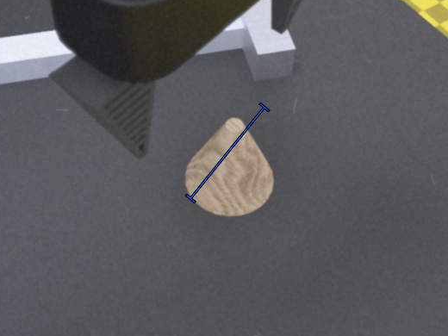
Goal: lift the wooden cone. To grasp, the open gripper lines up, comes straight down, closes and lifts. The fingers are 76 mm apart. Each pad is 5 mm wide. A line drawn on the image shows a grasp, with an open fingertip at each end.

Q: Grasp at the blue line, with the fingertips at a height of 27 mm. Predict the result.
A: It's held firmly, and lifts cleanly.
